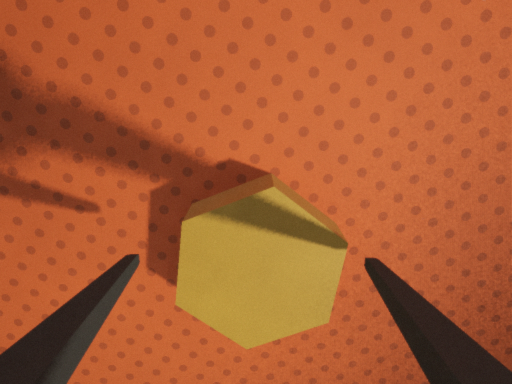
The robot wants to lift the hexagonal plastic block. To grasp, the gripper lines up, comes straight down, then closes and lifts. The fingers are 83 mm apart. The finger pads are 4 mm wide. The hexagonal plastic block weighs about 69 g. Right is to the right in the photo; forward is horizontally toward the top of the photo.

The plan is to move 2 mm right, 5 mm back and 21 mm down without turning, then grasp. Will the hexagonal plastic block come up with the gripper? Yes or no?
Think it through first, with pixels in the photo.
Open fingertips: (162, 244) and (353, 246)
Their height above the table: 9 mm
Way in: clear.
The fingers overlap it by 12 mm from their tips.
Width at the pads: 65 mm
Once gripped, the pads press on it about 5° from head-on.
Weight: about 69 g
Center of mass: (258, 261), 7 mm horizontally from the middle of where it's gripped
The pads can hold that.
Answer: Yes

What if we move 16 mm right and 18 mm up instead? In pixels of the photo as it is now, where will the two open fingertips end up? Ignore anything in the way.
(170, 286) and (433, 290)

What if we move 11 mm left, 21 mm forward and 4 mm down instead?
(106, 200) and (335, 203)
